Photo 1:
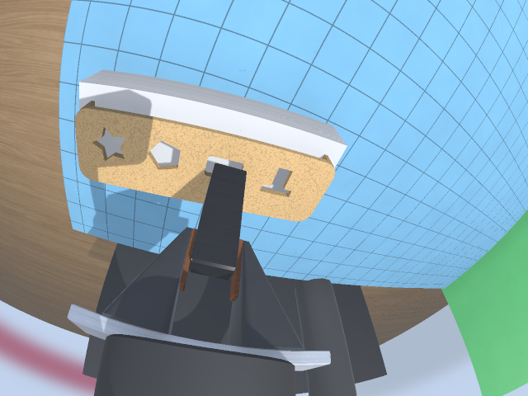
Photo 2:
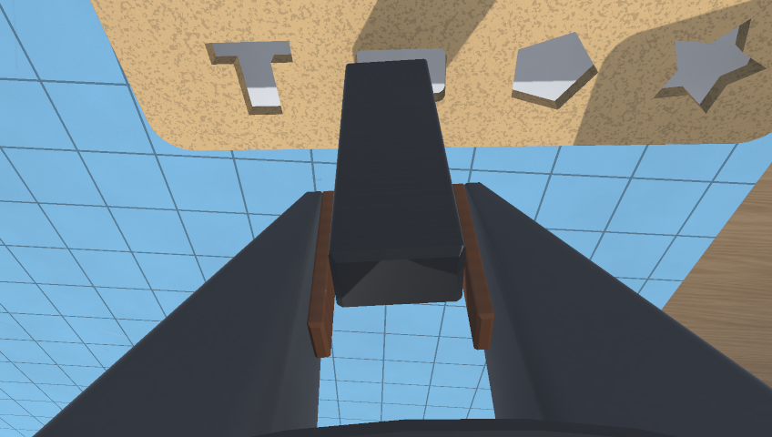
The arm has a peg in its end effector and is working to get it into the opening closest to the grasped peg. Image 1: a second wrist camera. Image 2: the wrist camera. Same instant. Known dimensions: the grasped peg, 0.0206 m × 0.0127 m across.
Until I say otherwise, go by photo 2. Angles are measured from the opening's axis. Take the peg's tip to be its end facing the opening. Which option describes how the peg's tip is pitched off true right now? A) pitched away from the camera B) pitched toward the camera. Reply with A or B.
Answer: A
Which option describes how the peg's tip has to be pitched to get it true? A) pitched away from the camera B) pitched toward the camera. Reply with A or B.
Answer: B
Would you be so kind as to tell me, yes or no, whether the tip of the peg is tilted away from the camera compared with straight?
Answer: Yes
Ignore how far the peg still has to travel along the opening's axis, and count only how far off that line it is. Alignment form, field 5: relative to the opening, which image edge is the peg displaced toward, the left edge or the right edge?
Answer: Left edge
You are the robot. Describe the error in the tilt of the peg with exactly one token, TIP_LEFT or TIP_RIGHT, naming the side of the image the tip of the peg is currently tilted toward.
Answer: TIP_LEFT
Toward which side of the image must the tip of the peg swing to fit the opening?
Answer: Right
